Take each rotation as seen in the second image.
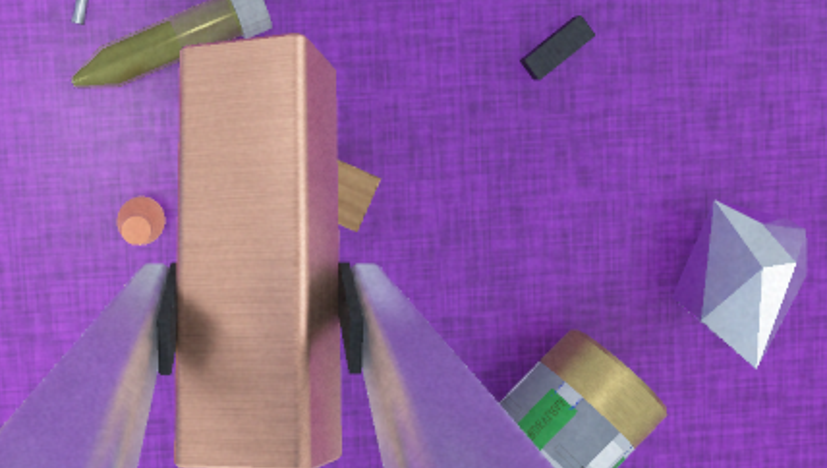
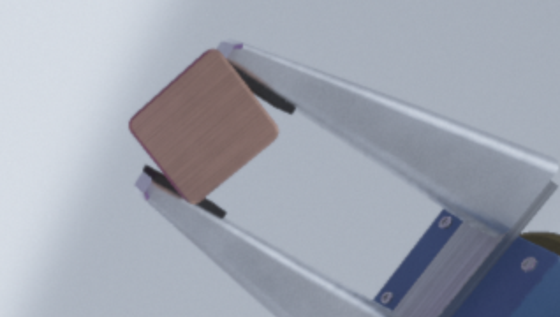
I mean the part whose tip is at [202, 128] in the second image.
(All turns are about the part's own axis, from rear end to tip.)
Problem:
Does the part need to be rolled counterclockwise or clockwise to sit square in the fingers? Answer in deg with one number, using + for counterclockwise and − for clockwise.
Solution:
+19
